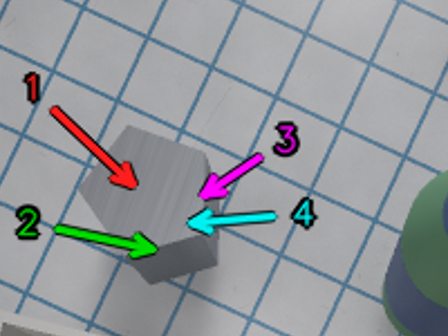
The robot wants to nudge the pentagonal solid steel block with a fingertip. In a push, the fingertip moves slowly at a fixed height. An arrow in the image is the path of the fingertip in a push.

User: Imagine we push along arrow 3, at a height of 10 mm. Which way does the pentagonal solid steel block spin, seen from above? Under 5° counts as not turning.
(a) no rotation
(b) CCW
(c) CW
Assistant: a
